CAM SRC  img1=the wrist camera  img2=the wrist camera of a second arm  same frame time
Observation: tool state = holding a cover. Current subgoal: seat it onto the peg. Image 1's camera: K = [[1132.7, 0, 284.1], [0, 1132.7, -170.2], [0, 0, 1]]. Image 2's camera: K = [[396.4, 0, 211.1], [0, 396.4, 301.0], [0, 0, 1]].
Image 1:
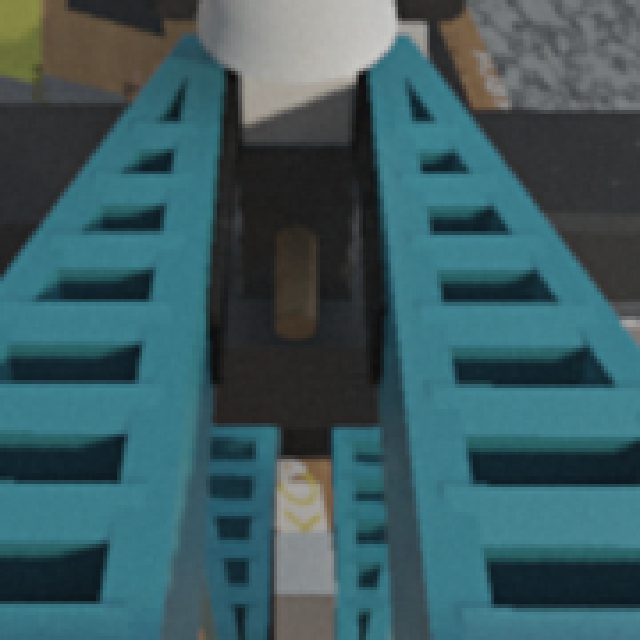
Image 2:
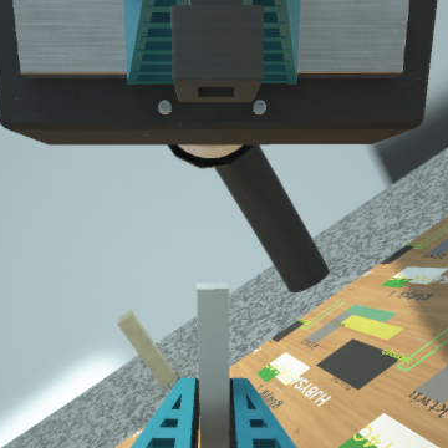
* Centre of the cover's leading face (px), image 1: [296, 351]
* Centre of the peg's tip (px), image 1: [304, 562]
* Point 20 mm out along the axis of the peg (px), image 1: [307, 460]
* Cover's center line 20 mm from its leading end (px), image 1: [296, 209]
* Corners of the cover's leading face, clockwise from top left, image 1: [218, 282], [373, 283], [384, 430], [207, 429]
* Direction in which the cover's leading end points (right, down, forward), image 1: [0.00, 0.87, 0.48]
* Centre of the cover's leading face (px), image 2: [216, 92]
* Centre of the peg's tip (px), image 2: [212, 285]
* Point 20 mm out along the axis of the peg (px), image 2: [211, 193]
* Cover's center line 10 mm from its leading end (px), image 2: [216, 36]
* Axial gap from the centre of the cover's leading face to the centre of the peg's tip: 39.7 mm
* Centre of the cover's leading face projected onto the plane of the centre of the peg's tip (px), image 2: [218, 284]
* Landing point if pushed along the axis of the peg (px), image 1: [292, 570]
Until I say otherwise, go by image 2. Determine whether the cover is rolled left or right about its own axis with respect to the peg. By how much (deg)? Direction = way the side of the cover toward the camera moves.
1.9 degrees left
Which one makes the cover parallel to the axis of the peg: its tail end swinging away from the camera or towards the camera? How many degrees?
0.1 degrees away
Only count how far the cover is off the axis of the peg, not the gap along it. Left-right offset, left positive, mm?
-1.4 mm
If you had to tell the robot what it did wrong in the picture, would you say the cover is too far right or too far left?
I'd say it's too far right.
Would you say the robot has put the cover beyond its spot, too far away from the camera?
Yes
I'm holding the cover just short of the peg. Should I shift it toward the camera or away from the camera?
I should shift it toward the camera.
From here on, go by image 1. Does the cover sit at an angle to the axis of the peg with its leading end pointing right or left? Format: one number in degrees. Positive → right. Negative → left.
0.5
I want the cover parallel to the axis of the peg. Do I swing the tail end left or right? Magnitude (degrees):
0.5 degrees right
